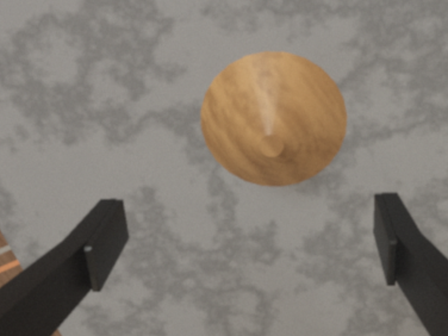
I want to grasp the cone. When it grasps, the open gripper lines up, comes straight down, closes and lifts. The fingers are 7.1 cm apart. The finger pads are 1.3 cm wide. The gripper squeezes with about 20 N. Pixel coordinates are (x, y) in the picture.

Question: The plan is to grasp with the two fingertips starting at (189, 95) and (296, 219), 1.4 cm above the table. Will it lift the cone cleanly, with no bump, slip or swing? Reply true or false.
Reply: false
